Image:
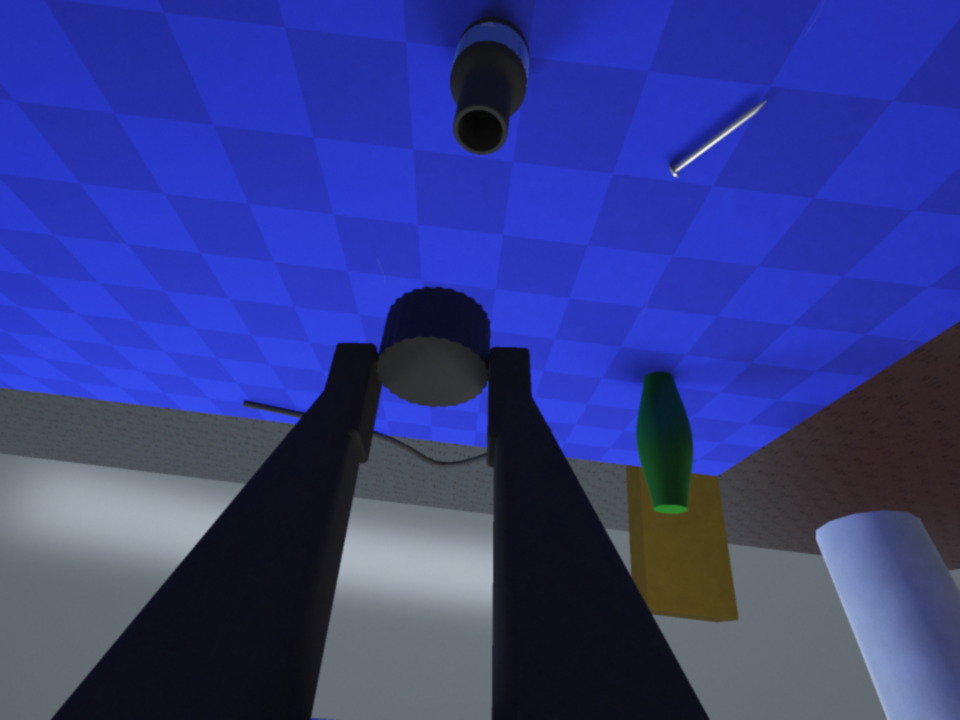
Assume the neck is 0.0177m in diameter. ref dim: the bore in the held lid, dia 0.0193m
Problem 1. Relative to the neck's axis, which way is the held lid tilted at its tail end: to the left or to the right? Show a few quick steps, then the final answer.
Leading end at (438, 325)
10 mm back along its center line: (434, 357)
If it were straight, that would be at (432, 361)
The difference has a component of 1.7 px to the right
At about 4.38 px/mm, that's 1.7 / 4.38 = 0.4 mm
Its tail end leans asin(0.4 / 10) = 2° that way, so its leading end points to the left
Final answer: Right
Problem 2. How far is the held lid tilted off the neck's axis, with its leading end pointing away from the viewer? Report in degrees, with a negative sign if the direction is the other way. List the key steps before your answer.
If it were straight, the held lid would be seen about 56° from end-on
It's seen about 46° from end-on
Its tail end leans 56 - 46 = 10° toward the viewer, so its leading end points away from the viewer
Final answer: 10
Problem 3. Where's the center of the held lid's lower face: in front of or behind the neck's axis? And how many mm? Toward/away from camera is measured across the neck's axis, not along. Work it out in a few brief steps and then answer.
Leading end at (438, 325), neck at (480, 131)
Gap along the axis ≈ 75.3 mm
Pushed straight on, it lands at (474, 133)
Its miss has a component of 3.4 px away from the viewer
Scale that way ≈ 2.84 px/mm
Offset = 3.4 / 2.84 = 1.2 mm
Final answer: Behind, 1.2 mm
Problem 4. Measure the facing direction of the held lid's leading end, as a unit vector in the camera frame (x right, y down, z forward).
[0.04, -0.76, 0.65]
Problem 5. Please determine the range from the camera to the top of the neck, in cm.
17.2 cm
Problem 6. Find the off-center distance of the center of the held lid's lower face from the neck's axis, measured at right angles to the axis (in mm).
2.1 mm
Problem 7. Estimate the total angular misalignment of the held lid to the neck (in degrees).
10°
